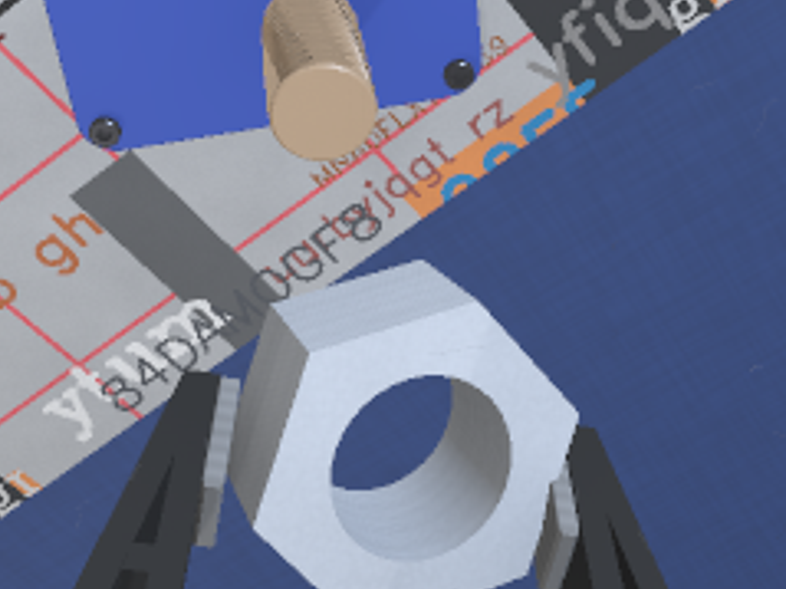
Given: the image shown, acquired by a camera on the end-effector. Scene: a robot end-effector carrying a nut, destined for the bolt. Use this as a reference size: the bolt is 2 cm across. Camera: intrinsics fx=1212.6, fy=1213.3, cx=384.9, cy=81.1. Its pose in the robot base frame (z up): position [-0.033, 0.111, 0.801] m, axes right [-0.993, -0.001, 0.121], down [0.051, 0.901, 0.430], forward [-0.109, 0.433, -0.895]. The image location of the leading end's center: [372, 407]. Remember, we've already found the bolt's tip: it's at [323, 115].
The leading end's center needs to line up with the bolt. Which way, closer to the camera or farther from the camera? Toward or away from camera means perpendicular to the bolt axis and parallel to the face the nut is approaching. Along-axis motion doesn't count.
Farther

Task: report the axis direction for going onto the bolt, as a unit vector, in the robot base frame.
[0.00, 0.00, -1.00]

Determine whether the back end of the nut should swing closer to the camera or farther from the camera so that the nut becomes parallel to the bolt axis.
Farther

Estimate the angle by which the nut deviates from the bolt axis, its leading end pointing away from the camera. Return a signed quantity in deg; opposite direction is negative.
16

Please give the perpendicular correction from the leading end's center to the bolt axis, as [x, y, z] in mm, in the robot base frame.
[-0.2, 1.5, 0.0]

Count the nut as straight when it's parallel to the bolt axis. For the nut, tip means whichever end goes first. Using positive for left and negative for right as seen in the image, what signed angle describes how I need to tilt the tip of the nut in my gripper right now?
-14°

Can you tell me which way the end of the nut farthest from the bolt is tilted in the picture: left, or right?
Right

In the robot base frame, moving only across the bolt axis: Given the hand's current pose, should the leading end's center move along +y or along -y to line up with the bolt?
+y

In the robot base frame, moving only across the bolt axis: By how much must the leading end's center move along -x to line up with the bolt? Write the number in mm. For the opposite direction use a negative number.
0.2
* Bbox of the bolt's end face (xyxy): [272, 68, 374, 160]
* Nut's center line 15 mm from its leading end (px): [416, 461]
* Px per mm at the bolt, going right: 5.7
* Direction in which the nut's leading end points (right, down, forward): [-0.32, -0.12, 0.94]
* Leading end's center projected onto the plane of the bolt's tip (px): [322, 107]
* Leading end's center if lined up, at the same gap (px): [373, 417]
